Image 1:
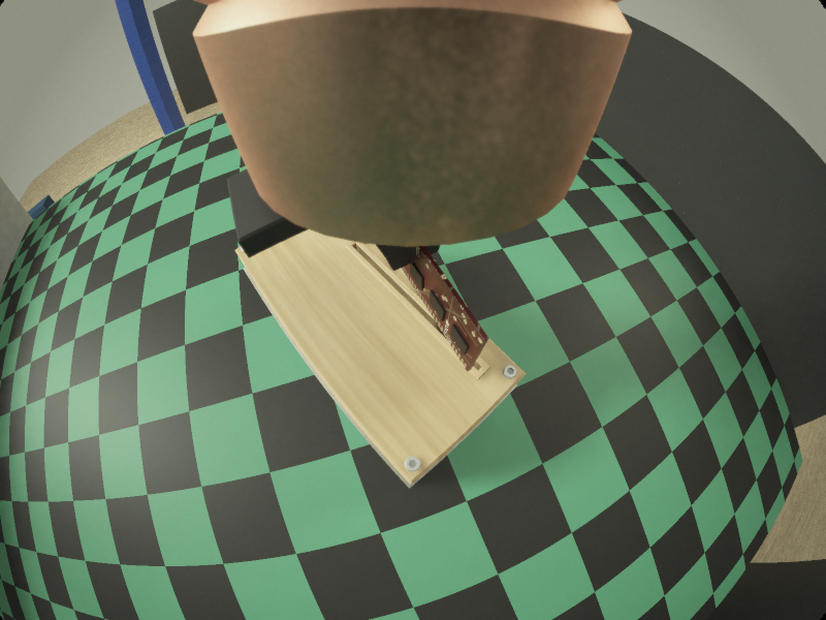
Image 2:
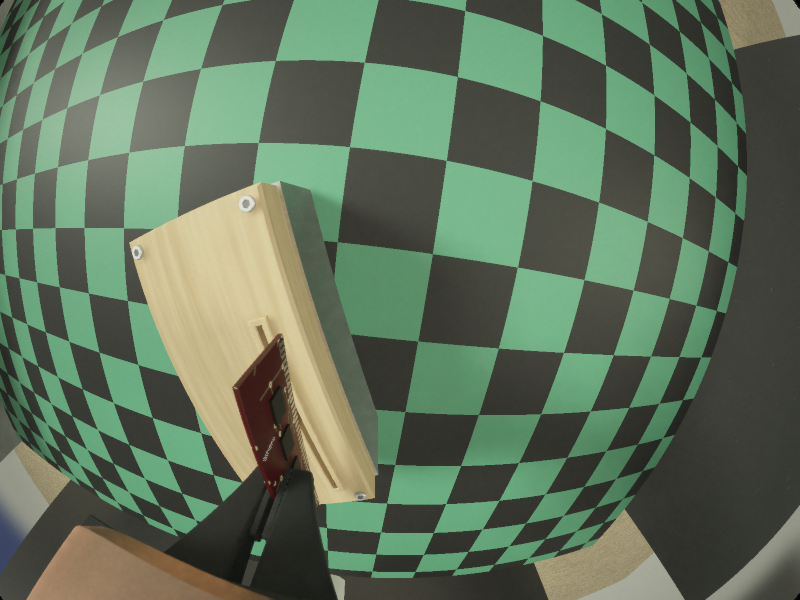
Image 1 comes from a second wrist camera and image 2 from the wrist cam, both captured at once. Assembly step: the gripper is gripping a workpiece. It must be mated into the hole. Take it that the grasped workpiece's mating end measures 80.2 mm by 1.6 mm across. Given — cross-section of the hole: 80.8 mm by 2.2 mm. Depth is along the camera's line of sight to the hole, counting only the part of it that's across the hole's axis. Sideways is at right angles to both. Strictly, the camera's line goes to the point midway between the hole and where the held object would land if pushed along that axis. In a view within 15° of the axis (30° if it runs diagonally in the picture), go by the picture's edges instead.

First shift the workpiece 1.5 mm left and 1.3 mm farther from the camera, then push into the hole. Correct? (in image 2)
No. Swing the workpiece's back end 3 degrees right and 2 degrees closer to the camera, pivoting on its leading end. Twist it 13 degrees counterclockwise, as seen from its back end. Then make that move, and guide it straight in.
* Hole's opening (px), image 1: (410,299)
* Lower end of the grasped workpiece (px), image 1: (414,285)
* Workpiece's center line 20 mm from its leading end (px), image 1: (414,255)
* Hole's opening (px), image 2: (300,423)
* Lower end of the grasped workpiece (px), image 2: (300,436)
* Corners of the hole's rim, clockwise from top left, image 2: (257,330), (262,329), (337,486), (332,487)
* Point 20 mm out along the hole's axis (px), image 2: (288,459)
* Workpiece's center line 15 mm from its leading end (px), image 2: (288,466)
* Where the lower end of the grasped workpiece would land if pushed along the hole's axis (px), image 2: (304,421)
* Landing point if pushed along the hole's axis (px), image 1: (413,296)
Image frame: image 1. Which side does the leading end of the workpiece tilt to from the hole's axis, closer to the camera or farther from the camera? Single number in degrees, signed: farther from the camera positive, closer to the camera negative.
2
